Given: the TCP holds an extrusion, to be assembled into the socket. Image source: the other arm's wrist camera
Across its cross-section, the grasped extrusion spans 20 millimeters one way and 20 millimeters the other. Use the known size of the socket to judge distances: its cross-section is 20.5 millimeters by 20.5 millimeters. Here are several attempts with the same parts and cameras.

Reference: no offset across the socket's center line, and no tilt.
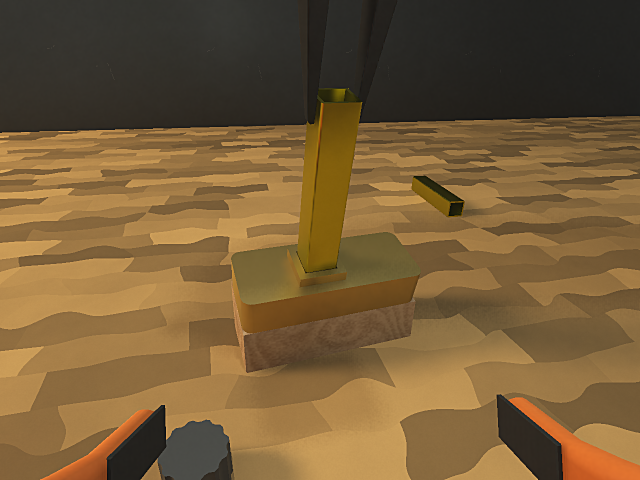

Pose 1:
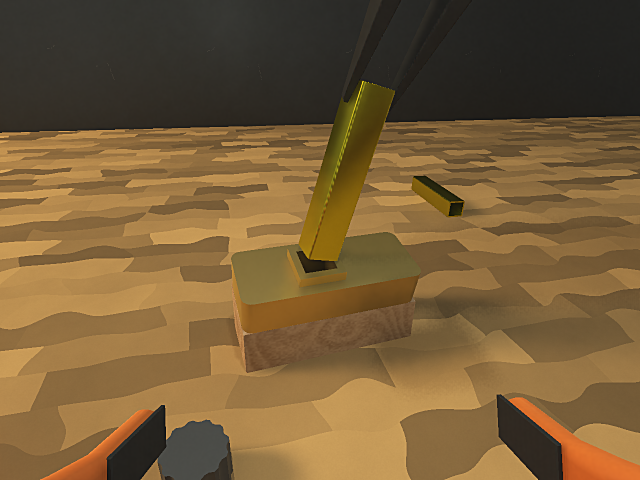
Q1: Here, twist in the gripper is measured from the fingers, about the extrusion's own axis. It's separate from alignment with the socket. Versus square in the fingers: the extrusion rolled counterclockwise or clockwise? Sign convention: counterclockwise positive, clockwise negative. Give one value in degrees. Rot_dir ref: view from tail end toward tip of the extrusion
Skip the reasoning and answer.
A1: 4
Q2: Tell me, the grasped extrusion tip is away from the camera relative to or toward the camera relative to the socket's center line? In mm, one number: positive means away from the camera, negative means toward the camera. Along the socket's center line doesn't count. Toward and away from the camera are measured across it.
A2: 3
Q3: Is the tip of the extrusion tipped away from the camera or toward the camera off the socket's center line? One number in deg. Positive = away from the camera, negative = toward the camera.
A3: -15
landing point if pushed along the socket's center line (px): (317, 257)
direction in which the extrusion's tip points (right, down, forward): [-0.27, 0.88, 0.38]
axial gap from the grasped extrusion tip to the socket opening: 4 mm

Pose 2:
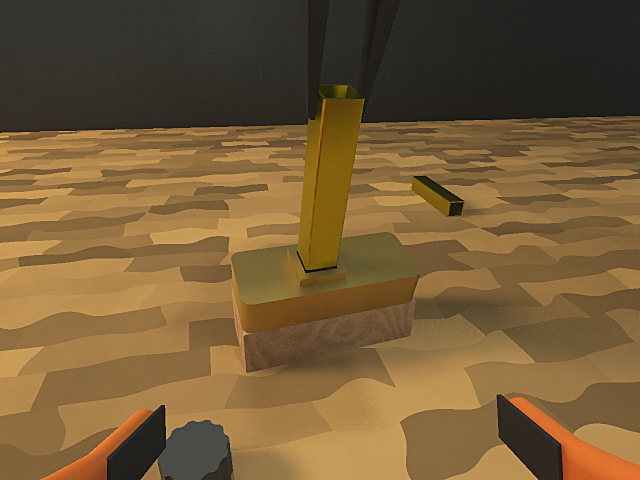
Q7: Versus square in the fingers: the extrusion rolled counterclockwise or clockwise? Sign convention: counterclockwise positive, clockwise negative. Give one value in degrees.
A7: 4
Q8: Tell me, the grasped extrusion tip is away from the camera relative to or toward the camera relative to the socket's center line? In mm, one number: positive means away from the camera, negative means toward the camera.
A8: 0
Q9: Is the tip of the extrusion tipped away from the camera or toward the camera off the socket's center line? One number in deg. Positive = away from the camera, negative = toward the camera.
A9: 0
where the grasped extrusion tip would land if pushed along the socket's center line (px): (316, 259)
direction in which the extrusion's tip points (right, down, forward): [-0.09, 0.79, 0.61]
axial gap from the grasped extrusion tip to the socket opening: 2 mm

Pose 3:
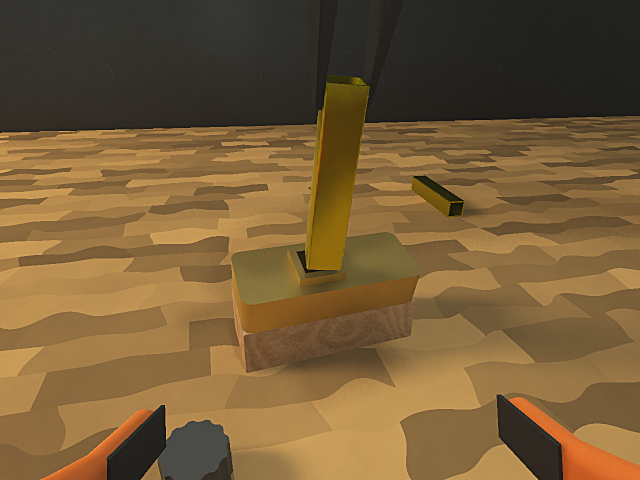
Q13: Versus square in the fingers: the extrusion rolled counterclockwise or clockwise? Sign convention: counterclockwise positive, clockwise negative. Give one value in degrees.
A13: -22
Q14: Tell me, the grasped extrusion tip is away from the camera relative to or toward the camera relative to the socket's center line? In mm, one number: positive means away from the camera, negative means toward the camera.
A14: -8
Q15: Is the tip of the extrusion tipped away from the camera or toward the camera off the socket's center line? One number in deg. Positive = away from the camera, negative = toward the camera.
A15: -6
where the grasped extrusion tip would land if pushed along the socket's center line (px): (321, 268)
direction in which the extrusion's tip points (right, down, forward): [-0.09, 0.85, 0.52]
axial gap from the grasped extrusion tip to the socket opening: 7 mm

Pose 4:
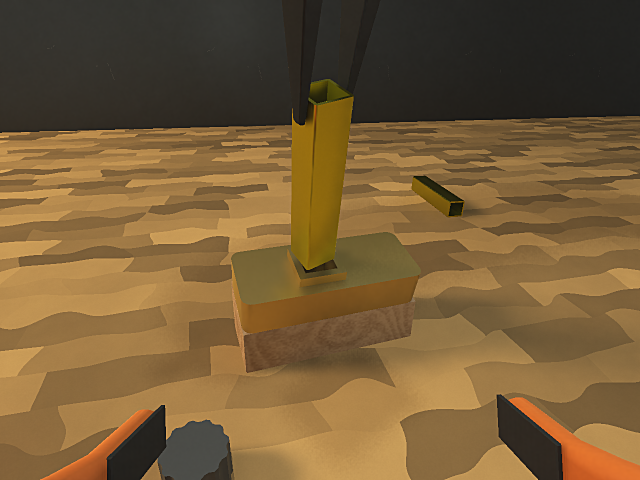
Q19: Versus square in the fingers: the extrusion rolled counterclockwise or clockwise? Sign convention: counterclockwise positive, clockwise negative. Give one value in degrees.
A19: -6
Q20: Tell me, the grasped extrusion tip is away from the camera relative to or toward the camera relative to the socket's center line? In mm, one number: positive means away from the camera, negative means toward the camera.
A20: -2
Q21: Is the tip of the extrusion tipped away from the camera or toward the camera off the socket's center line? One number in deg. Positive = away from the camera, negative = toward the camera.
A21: 7
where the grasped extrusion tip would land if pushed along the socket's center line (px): (311, 261)
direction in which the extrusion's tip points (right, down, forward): [-0.05, 0.72, 0.70]
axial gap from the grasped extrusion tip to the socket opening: 6 mm

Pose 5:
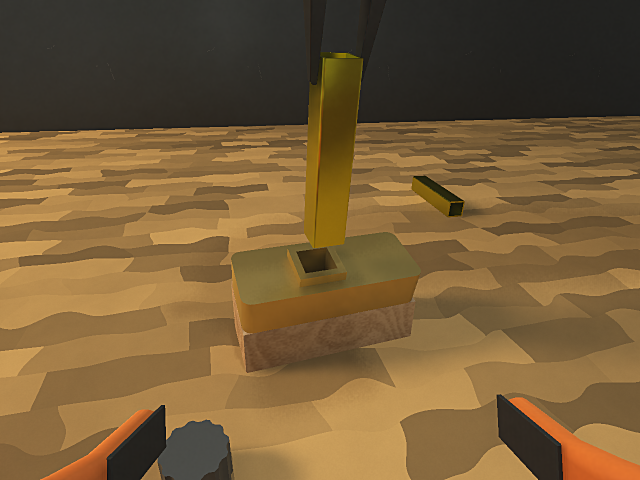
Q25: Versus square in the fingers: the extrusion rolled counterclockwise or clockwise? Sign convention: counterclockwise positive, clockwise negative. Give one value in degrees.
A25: 0
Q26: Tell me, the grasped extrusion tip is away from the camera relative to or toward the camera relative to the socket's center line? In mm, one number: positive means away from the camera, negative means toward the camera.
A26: 4
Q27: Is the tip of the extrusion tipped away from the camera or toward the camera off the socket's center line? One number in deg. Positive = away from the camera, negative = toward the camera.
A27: -6
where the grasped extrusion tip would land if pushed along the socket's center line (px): (321, 255)
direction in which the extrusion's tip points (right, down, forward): [-0.05, 0.85, 0.52]
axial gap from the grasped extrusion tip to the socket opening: 15 mm

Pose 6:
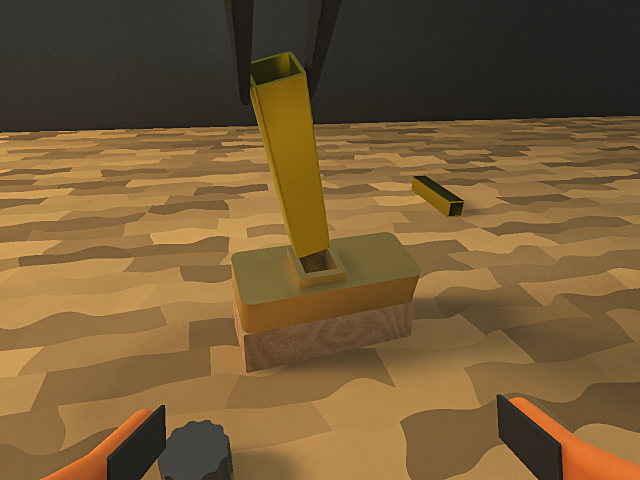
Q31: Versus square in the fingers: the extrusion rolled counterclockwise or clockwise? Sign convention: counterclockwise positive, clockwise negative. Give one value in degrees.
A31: -4
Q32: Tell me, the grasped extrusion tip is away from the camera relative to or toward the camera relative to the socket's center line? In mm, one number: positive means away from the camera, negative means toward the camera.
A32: -10
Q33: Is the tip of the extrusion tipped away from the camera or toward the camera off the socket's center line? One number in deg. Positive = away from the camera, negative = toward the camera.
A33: 14
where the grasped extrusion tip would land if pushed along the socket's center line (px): (305, 270)
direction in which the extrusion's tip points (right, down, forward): [0.11, 0.63, 0.77]
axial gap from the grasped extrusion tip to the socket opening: 23 mm

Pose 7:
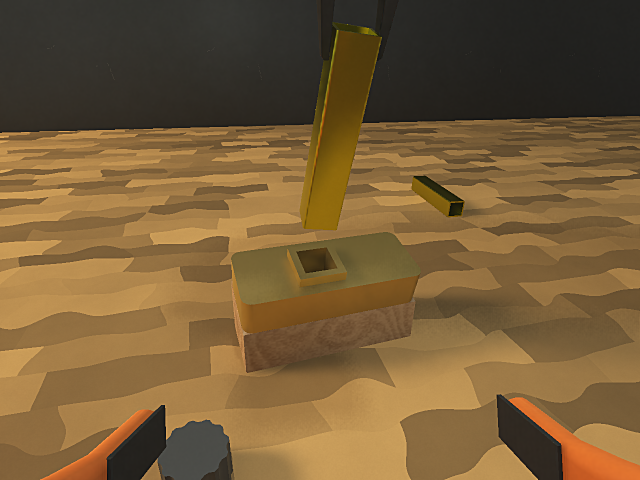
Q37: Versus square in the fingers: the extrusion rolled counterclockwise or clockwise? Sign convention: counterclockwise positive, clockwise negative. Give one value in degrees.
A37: -4
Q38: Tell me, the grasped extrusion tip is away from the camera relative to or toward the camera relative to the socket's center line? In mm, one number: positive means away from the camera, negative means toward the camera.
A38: 4
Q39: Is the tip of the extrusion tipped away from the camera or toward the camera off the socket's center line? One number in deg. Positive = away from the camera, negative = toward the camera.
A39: -2
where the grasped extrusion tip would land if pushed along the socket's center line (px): (313, 255)
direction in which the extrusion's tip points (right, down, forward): [-0.16, 0.80, 0.59]
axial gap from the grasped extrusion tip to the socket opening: 28 mm
